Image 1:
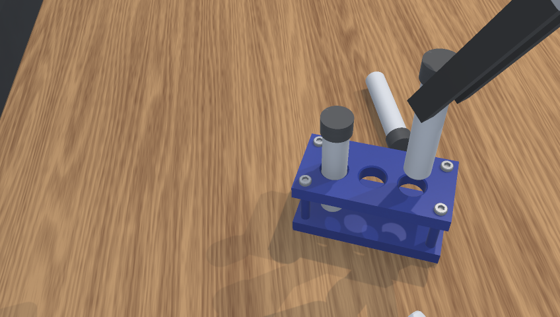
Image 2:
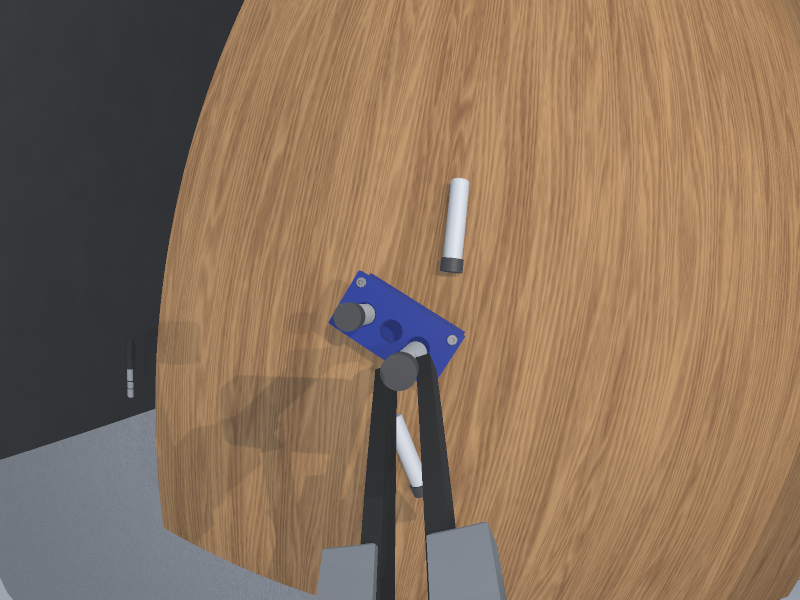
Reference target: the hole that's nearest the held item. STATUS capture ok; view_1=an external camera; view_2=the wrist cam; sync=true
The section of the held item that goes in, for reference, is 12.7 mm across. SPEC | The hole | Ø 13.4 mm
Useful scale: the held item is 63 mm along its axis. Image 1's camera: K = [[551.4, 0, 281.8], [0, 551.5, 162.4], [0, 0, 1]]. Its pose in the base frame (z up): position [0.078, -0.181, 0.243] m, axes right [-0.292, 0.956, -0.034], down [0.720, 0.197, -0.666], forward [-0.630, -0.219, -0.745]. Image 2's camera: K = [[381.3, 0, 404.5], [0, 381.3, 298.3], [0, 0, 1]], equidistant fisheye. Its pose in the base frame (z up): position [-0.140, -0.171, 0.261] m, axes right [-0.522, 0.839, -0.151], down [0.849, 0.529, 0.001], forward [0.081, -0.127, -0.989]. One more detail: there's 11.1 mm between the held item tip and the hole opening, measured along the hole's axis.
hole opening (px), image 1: (412, 184)
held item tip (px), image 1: (417, 170)
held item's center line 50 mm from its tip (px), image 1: (436, 87)
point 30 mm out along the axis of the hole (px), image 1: (421, 141)
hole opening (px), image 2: (417, 348)
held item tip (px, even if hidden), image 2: (415, 352)
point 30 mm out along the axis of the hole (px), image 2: (410, 356)
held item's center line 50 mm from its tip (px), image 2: (403, 367)
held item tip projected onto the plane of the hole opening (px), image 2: (418, 349)
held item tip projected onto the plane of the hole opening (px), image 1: (413, 185)
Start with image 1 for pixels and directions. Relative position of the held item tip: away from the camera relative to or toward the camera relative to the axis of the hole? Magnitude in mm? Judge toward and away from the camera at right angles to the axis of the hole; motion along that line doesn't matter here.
toward, 0.4 mm
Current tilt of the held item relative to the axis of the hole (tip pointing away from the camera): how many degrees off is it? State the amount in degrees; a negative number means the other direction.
-0.6
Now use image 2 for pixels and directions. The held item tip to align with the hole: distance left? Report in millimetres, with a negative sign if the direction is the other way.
0.3
